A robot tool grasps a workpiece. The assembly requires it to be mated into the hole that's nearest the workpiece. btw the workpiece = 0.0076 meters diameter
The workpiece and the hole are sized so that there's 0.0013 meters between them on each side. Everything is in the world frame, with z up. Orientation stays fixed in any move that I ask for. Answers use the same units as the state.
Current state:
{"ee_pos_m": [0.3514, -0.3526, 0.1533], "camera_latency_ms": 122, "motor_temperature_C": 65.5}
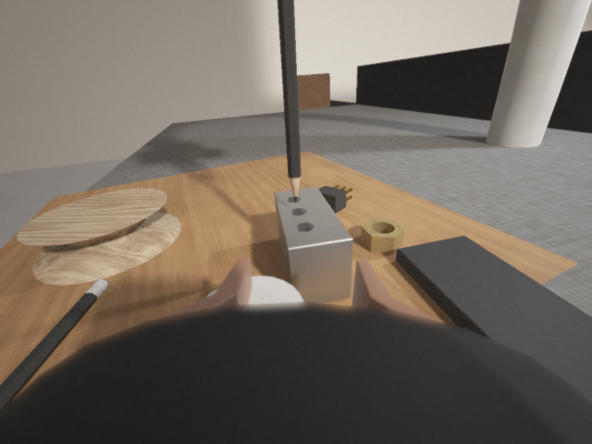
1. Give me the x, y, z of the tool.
[0.3514, -0.3526, 0.1533]
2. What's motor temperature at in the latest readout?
65.5 C
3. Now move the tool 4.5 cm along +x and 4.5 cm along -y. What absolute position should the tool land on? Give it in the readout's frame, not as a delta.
[0.3964, -0.3976, 0.1533]
